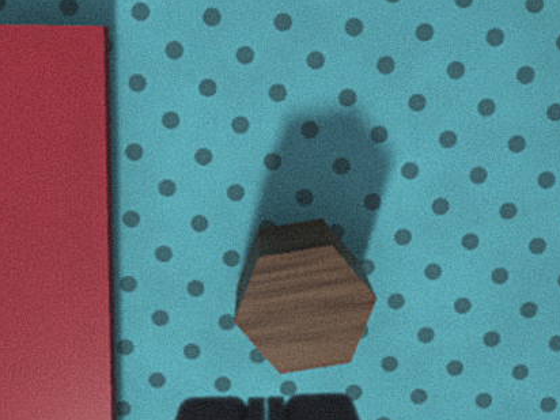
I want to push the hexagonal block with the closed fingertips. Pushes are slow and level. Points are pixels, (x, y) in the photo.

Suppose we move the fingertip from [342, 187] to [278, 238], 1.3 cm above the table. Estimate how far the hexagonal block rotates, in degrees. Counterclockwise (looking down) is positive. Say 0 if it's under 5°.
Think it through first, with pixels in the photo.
In the photo, it goes mostly left.
The center of mass is at [302, 292]. Projected to the push's height, it's at [301, 287].
The push's line passes above the center of mass.
Pushing left, above the center of mass, turns it counterclockwise.
Answer: 20
